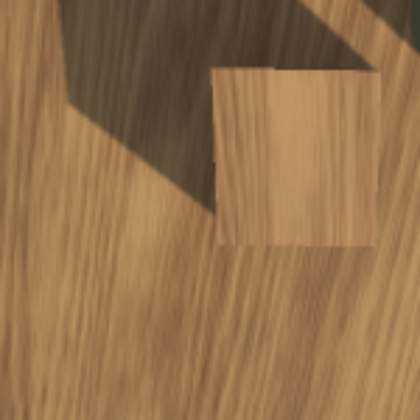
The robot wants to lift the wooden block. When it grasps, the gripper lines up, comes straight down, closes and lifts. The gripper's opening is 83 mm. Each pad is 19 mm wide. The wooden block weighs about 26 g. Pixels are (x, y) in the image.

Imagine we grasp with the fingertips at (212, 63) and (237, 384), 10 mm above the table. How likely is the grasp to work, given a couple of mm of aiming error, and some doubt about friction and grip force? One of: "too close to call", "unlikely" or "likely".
too close to call
